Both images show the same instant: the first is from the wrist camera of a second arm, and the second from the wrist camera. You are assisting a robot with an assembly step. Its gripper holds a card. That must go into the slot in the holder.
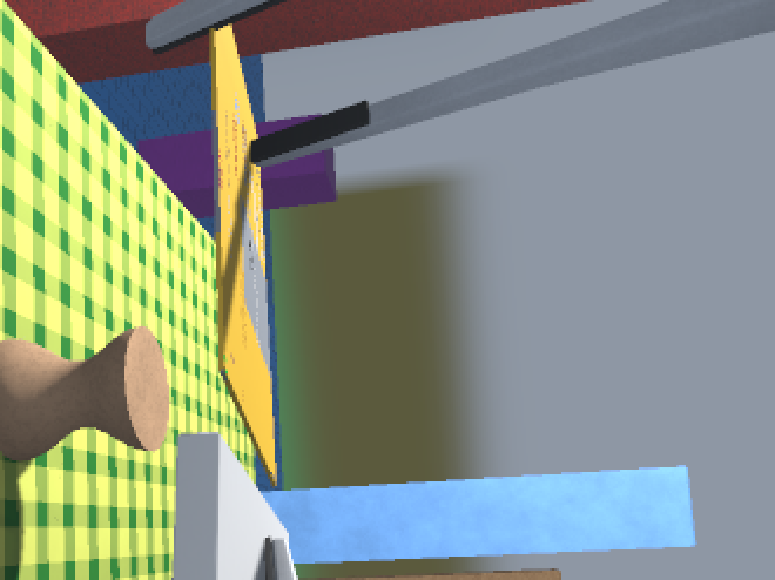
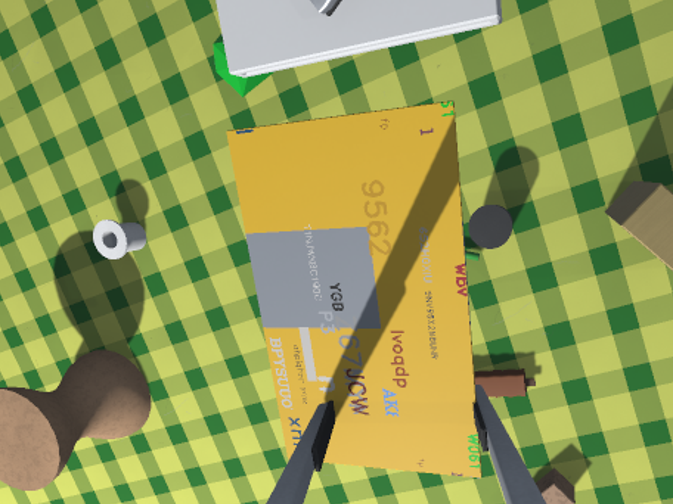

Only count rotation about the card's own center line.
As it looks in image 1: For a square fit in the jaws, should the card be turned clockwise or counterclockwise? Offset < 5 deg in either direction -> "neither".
counterclockwise

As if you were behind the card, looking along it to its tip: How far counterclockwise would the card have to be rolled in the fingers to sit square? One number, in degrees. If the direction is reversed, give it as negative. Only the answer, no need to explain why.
-20

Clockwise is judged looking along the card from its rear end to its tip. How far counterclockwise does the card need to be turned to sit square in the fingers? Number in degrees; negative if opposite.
-20

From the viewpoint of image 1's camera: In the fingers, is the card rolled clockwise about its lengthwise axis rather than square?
yes
